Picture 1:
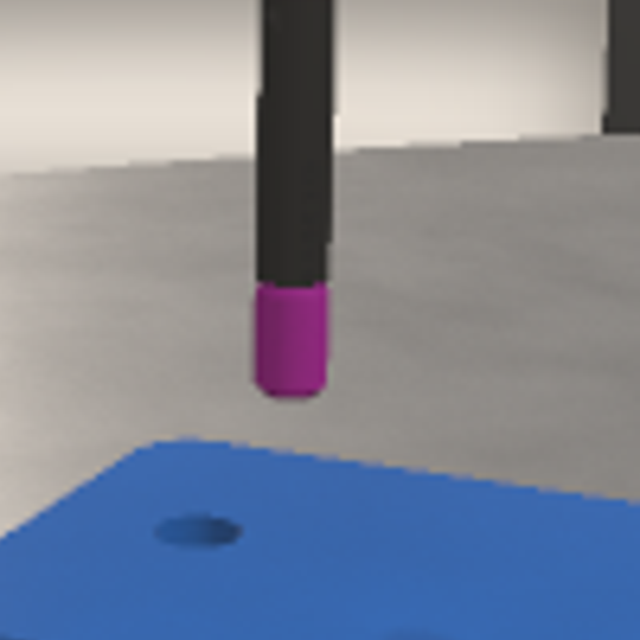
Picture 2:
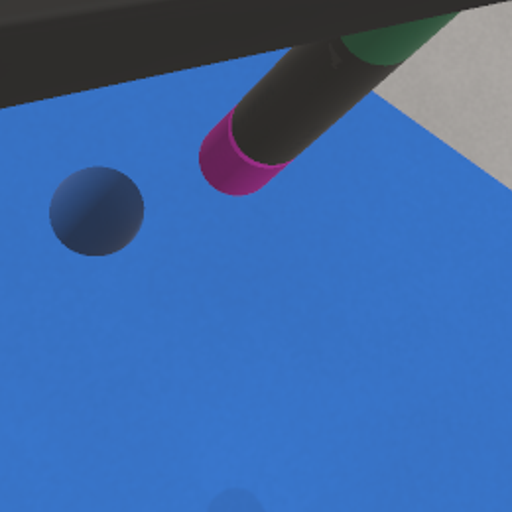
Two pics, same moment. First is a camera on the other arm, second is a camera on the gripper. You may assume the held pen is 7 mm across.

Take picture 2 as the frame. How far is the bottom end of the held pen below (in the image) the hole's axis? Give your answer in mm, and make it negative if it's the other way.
-2.7
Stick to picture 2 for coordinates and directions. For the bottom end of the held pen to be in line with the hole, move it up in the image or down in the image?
Down
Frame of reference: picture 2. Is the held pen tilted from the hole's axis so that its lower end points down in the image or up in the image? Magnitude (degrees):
0 degrees
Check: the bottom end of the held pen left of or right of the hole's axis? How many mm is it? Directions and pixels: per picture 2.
Right, 8.7 mm
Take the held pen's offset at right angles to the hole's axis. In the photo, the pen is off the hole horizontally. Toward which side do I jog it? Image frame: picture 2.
The left side
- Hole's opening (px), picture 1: [197, 531]
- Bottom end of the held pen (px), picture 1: [289, 392]
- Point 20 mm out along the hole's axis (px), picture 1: [199, 328]
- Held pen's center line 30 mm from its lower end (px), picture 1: [296, 76]
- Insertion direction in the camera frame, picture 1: [-0.02, 0.95, 0.31]
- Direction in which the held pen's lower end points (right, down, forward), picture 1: [-0.02, 0.95, 0.31]
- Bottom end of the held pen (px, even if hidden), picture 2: [234, 161]
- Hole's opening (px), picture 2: [97, 211]
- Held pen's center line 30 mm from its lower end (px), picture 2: [344, 56]
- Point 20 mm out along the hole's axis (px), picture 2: [152, 150]
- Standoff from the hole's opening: 13.0 mm
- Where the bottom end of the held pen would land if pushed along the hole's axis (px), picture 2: [195, 198]
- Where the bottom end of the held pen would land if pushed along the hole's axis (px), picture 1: [287, 521]
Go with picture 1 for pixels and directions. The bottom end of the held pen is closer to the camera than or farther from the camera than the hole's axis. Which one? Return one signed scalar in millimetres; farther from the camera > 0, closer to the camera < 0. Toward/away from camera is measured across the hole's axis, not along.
+3.1
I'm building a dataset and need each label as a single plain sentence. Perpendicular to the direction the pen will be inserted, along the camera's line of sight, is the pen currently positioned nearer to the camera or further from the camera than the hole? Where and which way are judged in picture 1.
It is positioned further from the camera.
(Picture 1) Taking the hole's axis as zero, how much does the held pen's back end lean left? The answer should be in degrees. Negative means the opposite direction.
0
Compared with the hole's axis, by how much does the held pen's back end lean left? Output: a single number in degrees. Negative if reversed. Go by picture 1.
0
